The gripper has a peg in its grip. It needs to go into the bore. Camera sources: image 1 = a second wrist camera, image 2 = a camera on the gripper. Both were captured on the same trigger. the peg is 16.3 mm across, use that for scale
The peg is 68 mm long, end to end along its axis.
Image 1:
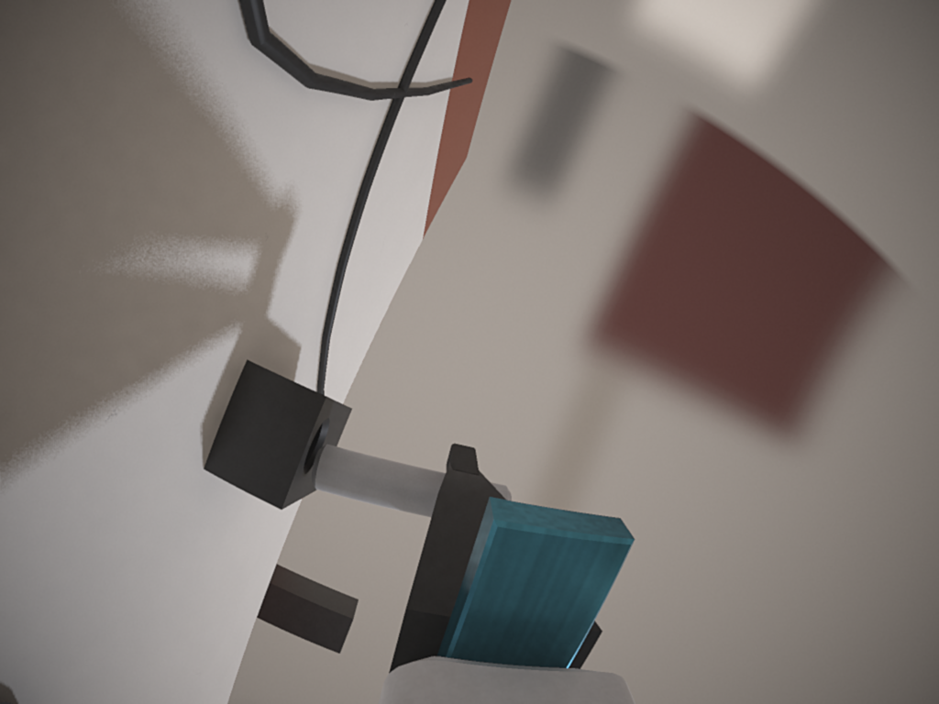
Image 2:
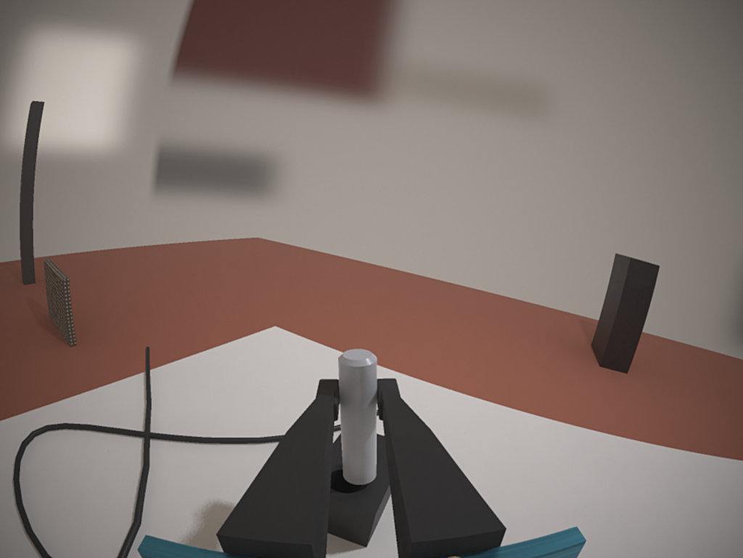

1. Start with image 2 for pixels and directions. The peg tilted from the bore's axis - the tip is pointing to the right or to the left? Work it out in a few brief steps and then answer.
Tip at (359, 476)
50 mm back along its center line: (358, 391)
If it were straight, that would be at (375, 395)
The difference has a component of 17.7 px to the left
At about 2.32 px/mm, that's 17.7 / 2.32 = 7.6 mm
Its rear end leans asin(7.6 / 50) = 9° that way, so its tip points to the right
Final answer: Right

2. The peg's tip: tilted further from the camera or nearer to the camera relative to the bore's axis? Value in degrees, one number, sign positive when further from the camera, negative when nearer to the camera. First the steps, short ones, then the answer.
If it were straight, the peg would be seen about 45° from end-on
It's seen about 48° from end-on
Its rear end leans 48 - 45 = 3° further from the camera, so its tip points nearer to the camera
Final answer: -3
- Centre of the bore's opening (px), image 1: (316, 446)
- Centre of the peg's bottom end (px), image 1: (316, 465)
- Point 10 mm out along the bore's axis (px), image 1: (343, 458)
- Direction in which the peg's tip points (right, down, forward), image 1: [-0.97, -0.24, -0.08]
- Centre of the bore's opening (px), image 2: (345, 478)
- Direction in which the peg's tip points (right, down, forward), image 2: [0.00, 0.98, 0.18]
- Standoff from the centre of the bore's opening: 2.0 mm
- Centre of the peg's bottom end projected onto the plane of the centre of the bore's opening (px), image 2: (359, 479)
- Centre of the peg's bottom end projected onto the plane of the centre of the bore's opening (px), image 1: (311, 463)
